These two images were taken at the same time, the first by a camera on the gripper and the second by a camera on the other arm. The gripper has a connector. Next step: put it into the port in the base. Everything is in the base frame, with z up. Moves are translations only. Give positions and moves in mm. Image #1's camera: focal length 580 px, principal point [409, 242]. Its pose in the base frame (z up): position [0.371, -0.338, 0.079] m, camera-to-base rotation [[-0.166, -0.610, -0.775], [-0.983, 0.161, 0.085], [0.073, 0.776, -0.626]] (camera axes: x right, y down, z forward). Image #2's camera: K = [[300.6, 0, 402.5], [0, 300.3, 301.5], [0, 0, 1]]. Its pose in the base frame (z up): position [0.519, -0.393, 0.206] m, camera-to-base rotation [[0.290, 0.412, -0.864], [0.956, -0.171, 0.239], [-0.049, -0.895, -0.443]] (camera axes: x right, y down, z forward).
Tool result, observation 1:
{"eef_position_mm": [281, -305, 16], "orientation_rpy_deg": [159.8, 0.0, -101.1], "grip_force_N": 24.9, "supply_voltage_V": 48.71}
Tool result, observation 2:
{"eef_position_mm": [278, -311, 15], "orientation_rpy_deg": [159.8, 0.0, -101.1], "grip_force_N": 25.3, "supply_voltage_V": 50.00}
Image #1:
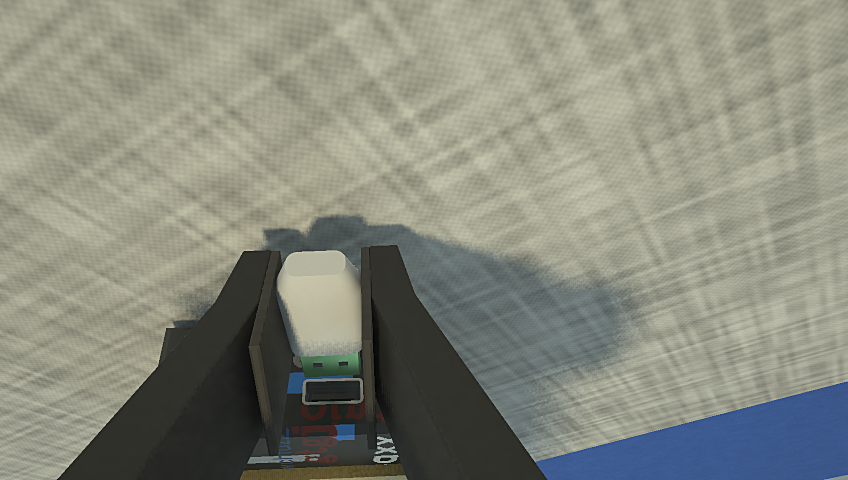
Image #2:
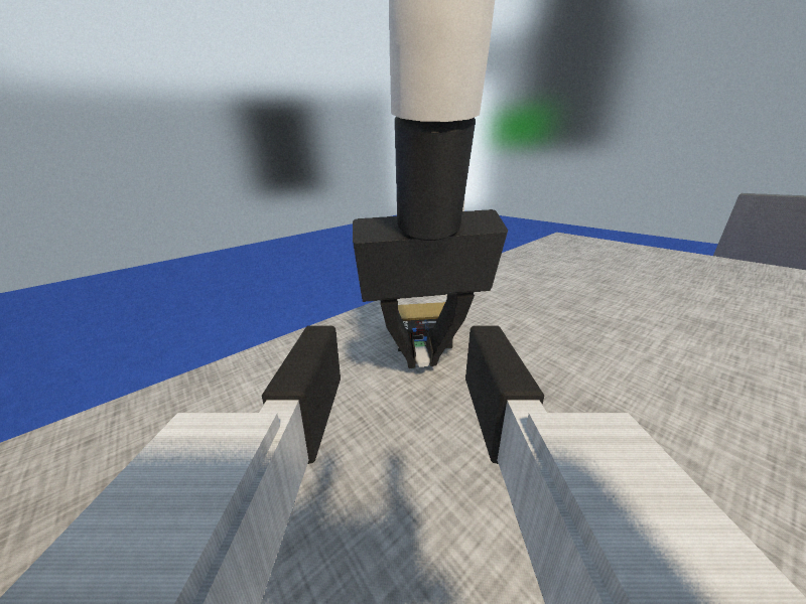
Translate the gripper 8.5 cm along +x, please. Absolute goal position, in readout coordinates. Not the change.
[363, -311, 15]
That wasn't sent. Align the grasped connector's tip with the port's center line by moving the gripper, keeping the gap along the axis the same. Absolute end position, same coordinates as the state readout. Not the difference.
[278, -311, 16]
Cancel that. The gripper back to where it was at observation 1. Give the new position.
[281, -305, 16]
